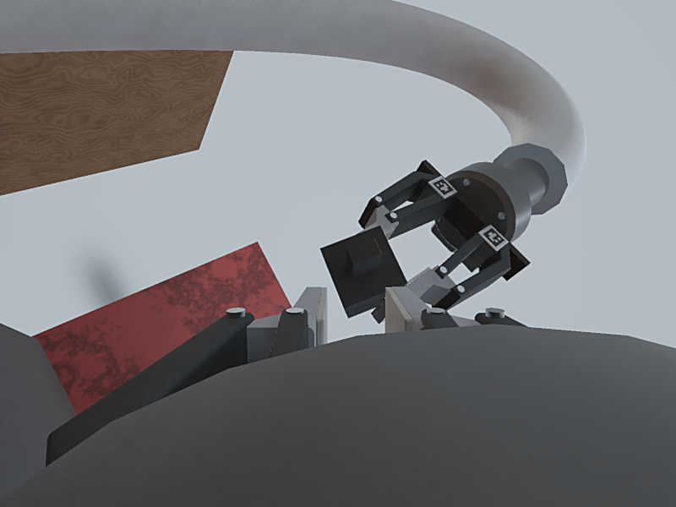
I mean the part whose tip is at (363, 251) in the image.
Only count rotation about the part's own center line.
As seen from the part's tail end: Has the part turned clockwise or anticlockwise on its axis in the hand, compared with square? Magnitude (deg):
anticlockwise, 16°
